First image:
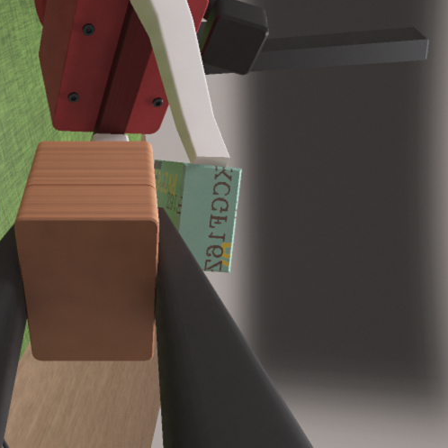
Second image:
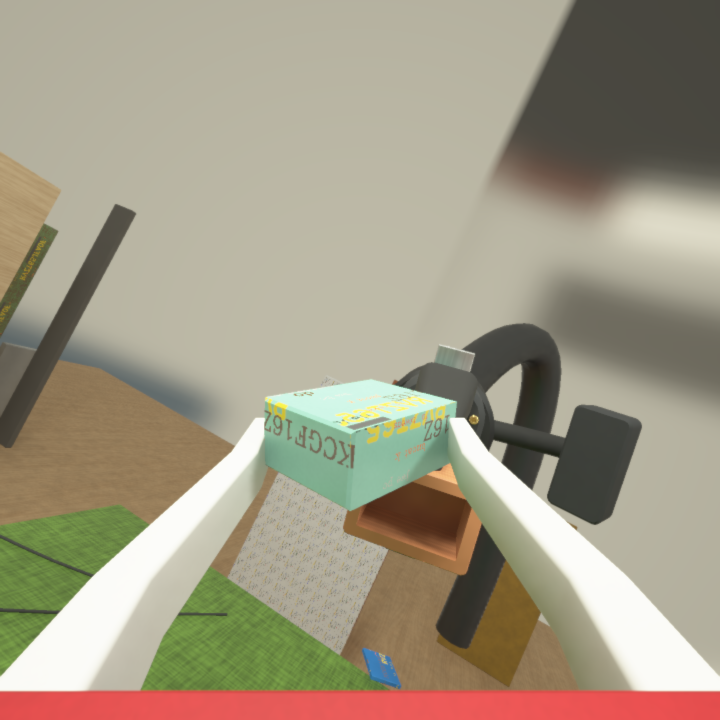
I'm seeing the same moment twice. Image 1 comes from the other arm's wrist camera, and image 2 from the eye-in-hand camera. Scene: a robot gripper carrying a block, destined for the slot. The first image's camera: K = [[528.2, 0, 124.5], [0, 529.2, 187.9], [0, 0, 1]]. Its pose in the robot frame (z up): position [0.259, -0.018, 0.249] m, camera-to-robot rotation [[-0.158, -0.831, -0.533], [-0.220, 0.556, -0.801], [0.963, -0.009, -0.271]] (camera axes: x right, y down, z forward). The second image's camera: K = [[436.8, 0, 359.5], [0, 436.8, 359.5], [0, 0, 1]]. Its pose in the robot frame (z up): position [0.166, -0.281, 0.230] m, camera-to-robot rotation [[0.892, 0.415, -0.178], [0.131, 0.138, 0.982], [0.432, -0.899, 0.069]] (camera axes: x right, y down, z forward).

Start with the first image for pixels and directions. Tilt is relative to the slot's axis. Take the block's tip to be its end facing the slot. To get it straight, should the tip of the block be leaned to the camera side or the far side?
Lean it 27° to the far side.
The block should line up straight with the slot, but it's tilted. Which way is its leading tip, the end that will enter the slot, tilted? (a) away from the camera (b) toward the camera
b
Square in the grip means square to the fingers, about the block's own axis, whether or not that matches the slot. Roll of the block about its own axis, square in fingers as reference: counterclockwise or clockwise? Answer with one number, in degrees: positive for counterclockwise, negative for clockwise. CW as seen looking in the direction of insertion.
-6
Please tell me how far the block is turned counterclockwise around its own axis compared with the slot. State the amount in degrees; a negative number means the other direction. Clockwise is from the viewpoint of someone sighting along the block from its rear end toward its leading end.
8
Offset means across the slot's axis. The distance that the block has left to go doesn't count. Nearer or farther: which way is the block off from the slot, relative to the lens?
Farther
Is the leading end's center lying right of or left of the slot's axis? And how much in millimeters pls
right, 31.4 mm
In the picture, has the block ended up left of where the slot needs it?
No
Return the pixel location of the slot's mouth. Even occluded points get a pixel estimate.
(96, 209)
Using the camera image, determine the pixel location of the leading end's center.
(207, 218)
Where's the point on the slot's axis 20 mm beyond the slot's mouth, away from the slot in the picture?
(99, 172)
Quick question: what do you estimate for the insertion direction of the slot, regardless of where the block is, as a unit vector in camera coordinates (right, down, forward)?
[0.00, 0.54, -0.84]
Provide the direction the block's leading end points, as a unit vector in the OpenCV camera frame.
[0.15, 0.08, -0.99]
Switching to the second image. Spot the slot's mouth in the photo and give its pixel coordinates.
(412, 514)
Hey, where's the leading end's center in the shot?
(409, 418)
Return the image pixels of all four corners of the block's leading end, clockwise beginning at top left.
(374, 381), (455, 403), (449, 459), (370, 430)
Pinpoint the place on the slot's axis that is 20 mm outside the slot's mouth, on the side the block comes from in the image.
(405, 542)
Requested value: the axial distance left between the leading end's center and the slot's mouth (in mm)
8.1 mm
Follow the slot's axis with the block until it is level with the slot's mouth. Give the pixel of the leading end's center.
(412, 413)
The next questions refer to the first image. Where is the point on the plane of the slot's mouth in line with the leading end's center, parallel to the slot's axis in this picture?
(211, 235)
